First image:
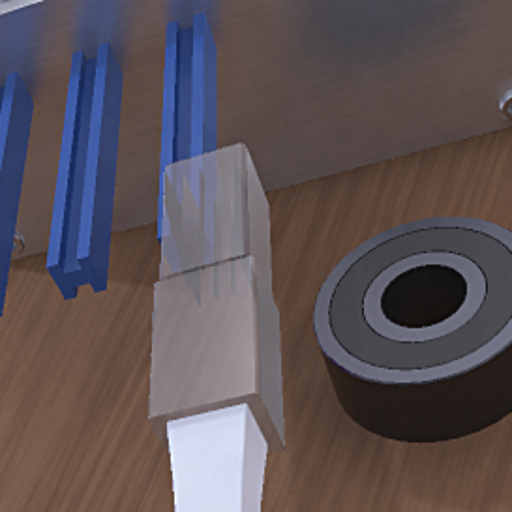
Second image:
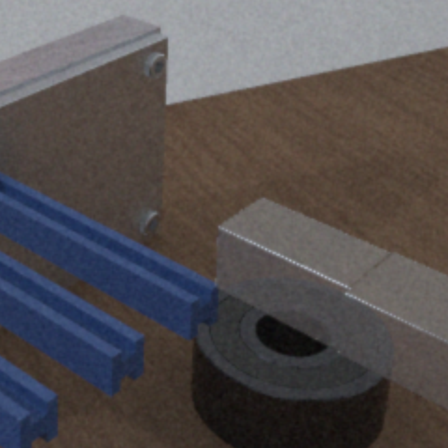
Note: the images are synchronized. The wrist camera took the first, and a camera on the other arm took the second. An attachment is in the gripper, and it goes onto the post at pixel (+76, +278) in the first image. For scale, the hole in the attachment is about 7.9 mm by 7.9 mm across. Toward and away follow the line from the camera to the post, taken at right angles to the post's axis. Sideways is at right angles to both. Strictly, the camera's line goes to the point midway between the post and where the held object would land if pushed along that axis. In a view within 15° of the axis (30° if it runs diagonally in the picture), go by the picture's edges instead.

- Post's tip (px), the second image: (128, 366)
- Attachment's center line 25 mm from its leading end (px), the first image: (217, 305)
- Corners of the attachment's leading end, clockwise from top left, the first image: (162, 165), (244, 140), (270, 207), (192, 230)
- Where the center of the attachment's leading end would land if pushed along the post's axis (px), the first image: (217, 186)
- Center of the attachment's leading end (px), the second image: (239, 242)

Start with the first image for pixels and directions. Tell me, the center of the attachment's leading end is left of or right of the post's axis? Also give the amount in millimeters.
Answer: 20.9 mm right

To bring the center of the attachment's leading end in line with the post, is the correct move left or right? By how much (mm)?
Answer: 20.9 mm left
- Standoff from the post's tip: 0.2 mm
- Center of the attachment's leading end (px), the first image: (217, 186)
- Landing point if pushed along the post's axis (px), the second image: (238, 241)

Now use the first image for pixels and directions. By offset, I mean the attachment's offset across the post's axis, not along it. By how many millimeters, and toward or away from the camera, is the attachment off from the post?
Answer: 20.0 mm toward the camera.
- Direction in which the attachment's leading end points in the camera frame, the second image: [-0.70, -0.27, 0.66]
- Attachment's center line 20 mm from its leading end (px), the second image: (345, 292)
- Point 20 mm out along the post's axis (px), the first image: (67, 369)
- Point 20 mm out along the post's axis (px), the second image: (234, 431)

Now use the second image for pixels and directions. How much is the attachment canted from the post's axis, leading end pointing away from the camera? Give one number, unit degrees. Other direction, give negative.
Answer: 0.0
